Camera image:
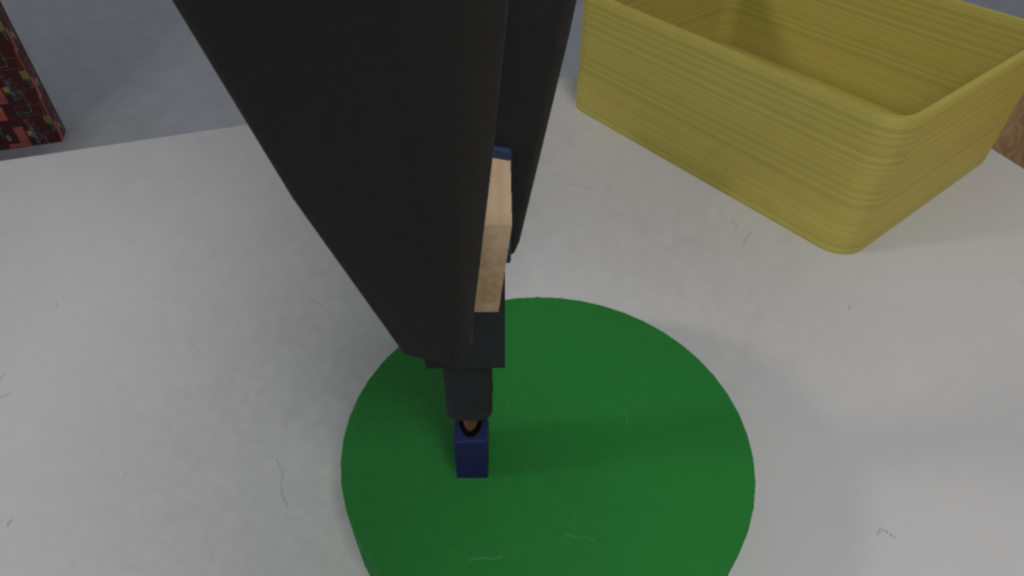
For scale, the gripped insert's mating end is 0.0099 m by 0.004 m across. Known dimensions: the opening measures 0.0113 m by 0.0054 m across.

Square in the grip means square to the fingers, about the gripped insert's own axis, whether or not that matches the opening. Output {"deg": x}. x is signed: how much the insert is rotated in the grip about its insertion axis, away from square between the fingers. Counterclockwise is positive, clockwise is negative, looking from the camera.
{"deg": 17.9}
